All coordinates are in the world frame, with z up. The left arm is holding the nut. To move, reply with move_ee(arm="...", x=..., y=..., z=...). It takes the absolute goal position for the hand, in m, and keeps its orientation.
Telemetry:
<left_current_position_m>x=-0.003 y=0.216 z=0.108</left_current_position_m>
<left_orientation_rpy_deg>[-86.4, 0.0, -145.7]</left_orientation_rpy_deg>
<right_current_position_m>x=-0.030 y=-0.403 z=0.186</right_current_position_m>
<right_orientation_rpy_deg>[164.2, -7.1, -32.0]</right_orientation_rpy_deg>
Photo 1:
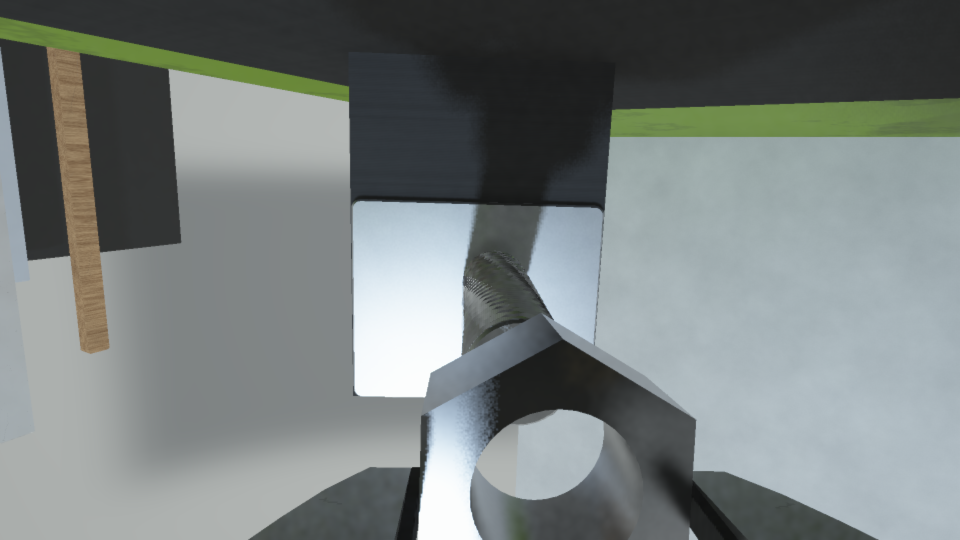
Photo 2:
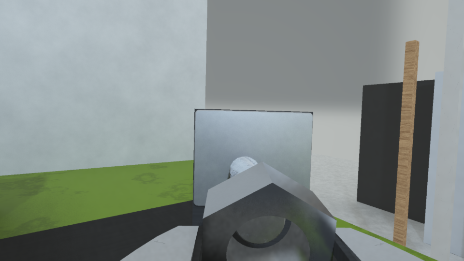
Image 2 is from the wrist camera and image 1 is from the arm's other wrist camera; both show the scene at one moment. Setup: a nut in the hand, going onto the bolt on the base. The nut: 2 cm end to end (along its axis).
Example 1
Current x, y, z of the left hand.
x=-0.003 y=0.216 z=0.108
